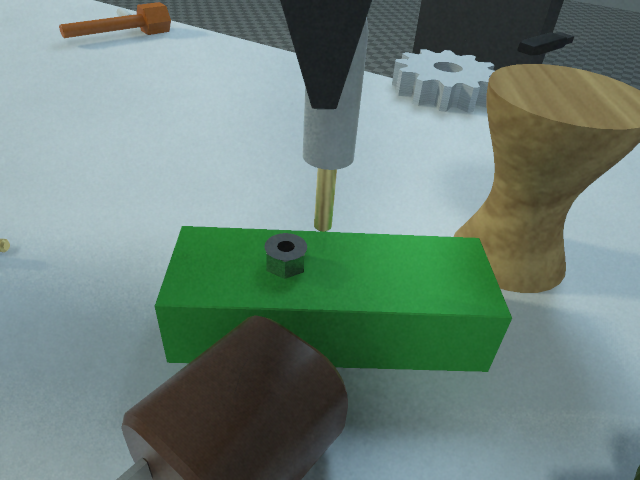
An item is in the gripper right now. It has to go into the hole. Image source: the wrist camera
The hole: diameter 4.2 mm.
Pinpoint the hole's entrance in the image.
(285, 246)
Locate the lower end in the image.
(322, 227)
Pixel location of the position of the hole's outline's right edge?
(294, 246)
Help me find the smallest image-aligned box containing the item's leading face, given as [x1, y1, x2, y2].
[316, 224, 328, 231]
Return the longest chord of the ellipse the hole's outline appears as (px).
18
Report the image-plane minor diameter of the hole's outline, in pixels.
11
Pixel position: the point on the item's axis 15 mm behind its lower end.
(327, 169)
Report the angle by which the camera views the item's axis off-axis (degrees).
53
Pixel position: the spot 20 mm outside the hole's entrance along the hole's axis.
(287, 174)
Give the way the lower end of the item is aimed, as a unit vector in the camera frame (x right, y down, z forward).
[-0.06, 0.77, 0.63]
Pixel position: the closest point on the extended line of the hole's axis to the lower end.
(286, 215)
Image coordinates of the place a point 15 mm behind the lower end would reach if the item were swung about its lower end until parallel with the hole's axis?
(327, 169)
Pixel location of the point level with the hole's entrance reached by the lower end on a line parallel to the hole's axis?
(320, 258)
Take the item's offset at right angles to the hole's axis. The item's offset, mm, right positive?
8.3 mm
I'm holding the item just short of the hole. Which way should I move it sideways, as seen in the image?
Left.
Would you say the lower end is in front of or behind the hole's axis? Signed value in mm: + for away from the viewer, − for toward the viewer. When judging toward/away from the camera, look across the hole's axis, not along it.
-3.9
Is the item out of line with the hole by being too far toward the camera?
Yes
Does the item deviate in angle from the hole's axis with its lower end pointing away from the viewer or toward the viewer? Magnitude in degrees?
0°
